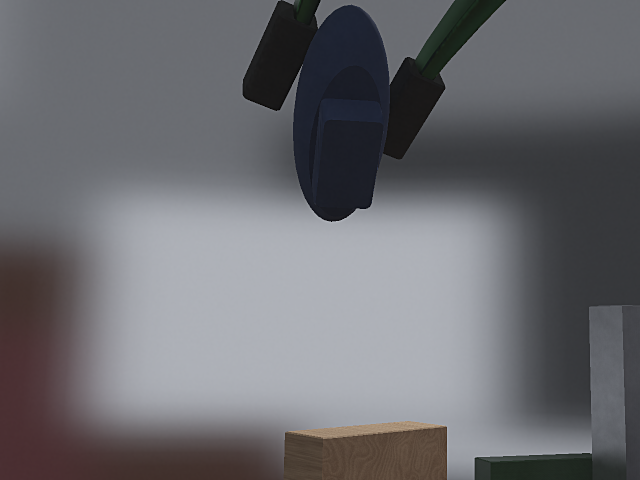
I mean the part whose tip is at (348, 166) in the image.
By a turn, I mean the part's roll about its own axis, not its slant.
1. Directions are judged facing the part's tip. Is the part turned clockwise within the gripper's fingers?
no
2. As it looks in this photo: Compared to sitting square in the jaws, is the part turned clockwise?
no
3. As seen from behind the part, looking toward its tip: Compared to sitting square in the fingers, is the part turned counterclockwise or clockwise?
clockwise
